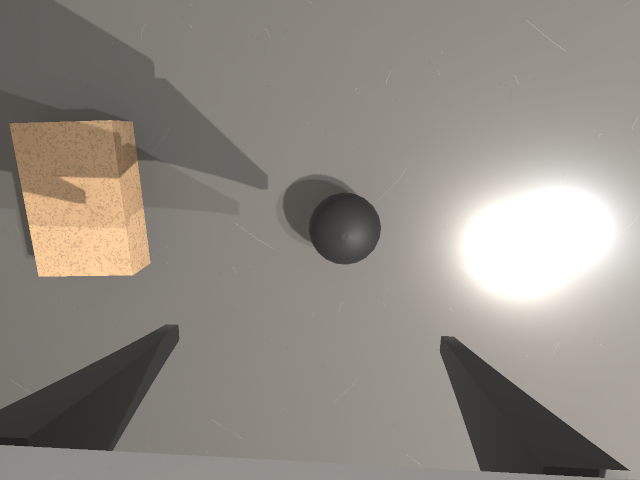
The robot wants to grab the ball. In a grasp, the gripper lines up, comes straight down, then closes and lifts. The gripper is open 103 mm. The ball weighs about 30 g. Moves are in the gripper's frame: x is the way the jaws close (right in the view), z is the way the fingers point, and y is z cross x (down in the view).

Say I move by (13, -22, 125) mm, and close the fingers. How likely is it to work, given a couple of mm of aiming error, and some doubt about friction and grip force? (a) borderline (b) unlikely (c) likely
c

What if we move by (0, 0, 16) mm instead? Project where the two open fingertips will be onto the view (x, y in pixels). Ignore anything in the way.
(192, 315) and (431, 325)

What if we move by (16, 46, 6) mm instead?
(224, 424) and (464, 436)

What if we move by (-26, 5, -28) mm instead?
(73, 378) and (378, 392)

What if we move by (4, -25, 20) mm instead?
(201, 258) and (444, 267)
